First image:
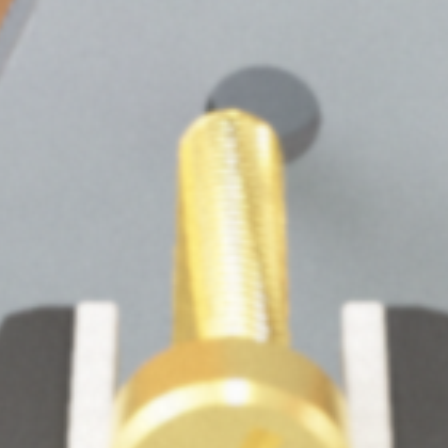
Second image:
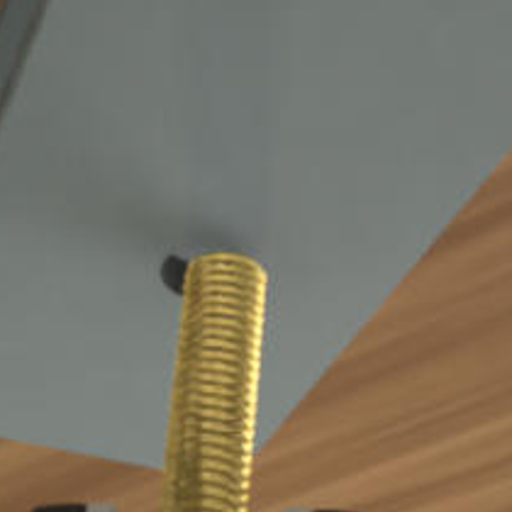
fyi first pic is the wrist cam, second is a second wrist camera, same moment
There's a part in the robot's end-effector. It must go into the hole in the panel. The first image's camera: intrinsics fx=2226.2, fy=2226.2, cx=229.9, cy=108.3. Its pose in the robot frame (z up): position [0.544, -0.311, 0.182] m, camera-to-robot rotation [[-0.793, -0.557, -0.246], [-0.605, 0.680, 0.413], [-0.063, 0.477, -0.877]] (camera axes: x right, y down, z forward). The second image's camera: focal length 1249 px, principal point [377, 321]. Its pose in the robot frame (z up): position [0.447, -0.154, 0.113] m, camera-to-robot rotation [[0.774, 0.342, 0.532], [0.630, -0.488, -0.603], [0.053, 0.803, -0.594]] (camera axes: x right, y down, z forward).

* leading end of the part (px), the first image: [230, 154]
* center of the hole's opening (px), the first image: [262, 117]
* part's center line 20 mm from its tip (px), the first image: [230, 288]
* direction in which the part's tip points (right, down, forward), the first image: [0.00, -0.44, 0.90]
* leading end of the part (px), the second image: [225, 272]
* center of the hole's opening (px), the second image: [204, 274]
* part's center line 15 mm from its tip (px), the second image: [213, 400]
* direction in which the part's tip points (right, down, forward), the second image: [0.01, -0.82, 0.57]
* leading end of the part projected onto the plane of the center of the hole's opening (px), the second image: [226, 259]
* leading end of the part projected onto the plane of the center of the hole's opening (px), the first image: [231, 143]
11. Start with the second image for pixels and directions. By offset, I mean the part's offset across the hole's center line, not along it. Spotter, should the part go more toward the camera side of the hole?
No
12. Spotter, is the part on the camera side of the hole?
Yes
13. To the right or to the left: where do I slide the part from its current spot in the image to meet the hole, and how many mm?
To the left, 2 mm
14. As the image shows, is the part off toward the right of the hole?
Yes
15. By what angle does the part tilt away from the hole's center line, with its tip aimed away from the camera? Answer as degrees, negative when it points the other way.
-3
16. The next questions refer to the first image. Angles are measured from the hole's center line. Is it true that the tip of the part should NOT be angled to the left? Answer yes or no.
yes
